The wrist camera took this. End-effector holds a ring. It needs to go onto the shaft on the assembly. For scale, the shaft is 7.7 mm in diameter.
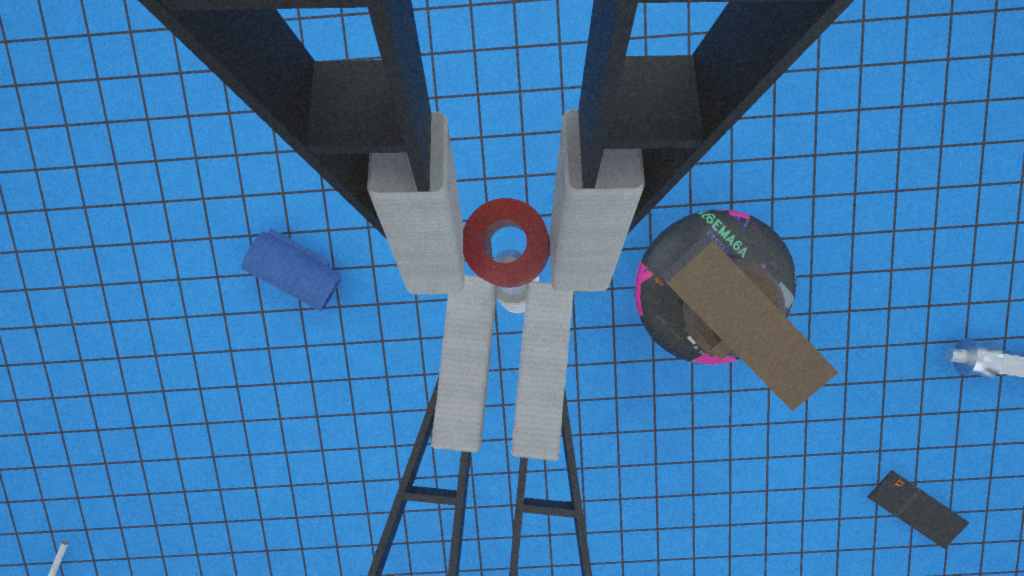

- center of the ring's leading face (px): x=509, y=247
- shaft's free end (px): x=509, y=266
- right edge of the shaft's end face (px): x=520, y=266
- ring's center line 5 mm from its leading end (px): x=507, y=244
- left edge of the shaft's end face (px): x=498, y=267
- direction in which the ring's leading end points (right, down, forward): [0.09, 0.06, 0.99]
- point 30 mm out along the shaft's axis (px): x=504, y=250
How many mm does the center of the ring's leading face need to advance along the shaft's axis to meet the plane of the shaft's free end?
Can't tell exactly from nearly end-on: roughly 0 to 6 mm. A side view would settle it.
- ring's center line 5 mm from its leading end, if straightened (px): x=508, y=244
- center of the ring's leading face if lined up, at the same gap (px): x=509, y=265
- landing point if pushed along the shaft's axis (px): x=509, y=248
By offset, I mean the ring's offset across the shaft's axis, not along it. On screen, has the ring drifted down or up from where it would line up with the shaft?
Up
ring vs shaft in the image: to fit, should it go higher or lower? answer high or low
low
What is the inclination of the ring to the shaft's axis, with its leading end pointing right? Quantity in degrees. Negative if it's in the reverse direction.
4
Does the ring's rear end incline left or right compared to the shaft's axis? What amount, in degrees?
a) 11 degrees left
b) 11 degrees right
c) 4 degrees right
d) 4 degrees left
d
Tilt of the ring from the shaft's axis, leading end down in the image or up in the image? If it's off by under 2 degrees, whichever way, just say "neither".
neither
